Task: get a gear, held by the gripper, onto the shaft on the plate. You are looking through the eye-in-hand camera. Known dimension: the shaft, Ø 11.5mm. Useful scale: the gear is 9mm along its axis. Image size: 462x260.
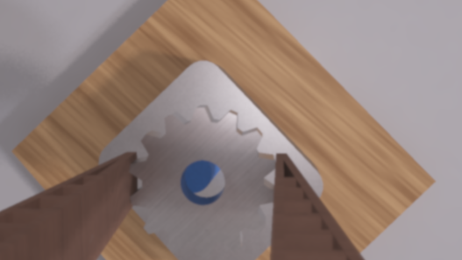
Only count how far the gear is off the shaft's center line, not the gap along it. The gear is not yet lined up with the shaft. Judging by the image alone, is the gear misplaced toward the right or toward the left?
Toward the right
